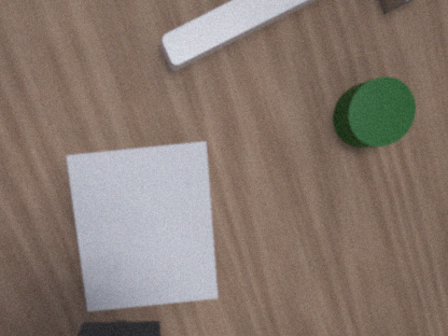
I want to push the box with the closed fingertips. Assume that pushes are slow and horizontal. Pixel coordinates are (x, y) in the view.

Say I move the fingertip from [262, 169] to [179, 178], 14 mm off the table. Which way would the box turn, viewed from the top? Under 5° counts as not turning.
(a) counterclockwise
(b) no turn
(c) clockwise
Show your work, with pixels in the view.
In the view, it goes mostly left.
The center of mass is at [144, 226].
The push's line passes above the center of mass.
Pushing left, above the center of mass, turns it counterclockwise.
Answer: a
